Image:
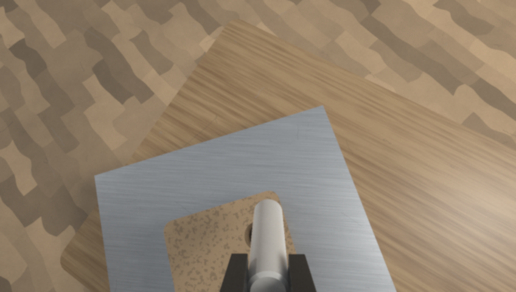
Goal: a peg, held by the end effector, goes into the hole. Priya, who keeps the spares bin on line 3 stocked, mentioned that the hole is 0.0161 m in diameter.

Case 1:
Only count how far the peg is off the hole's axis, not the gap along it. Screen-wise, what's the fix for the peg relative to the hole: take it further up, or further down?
Take it further down on the screen.
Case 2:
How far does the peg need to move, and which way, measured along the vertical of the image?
11.2 mm toward the bottom
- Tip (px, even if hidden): (268, 211)
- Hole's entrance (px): (258, 235)
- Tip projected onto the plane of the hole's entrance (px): (270, 215)
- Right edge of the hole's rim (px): (273, 235)
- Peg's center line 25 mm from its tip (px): (268, 240)
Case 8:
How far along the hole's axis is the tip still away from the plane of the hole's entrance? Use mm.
Hard to tell when looking along the axis: about 18 to 37 mm. A side view would settle it.
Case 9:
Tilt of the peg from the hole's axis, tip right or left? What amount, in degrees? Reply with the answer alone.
2° left
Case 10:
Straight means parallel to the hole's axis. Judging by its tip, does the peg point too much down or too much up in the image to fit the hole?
up
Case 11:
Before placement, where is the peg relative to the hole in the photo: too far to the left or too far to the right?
It's too far to the right.
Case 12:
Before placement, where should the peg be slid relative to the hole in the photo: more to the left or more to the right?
It should be slid more to the left.
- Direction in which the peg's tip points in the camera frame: [0.03, -0.25, 0.97]
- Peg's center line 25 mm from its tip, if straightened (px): (265, 206)
